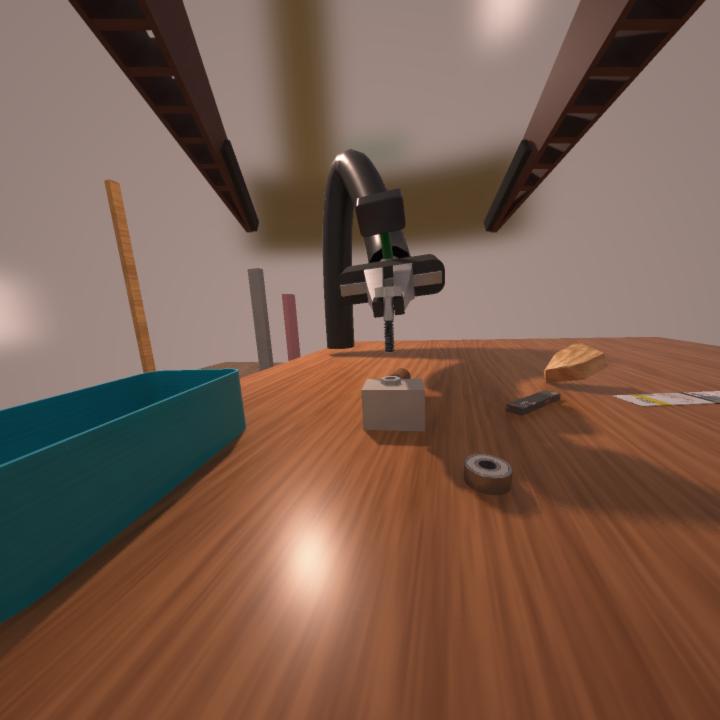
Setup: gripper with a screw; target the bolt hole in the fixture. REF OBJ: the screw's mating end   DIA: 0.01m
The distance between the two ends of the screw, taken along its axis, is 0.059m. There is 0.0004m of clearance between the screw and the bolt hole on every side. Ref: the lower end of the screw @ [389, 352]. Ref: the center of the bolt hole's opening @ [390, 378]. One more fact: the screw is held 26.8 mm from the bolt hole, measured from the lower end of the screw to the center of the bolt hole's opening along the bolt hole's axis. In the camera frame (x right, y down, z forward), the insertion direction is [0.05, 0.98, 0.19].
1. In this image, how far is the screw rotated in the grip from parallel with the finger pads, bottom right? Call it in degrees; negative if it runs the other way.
-4

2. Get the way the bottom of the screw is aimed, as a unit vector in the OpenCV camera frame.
[0.05, 0.98, 0.19]

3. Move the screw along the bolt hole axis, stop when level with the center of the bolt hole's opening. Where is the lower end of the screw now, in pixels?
[390, 379]

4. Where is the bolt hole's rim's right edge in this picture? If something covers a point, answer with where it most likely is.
[396, 378]

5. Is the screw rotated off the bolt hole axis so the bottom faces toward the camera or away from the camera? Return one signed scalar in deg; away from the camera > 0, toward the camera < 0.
0

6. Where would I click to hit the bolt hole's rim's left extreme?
[385, 378]

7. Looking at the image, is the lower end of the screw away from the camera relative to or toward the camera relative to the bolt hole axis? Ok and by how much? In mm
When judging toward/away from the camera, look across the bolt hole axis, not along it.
Unclear from this view: somewhere between 14.0 mm toward and 3.0 mm away. A closer look or another angle would help.
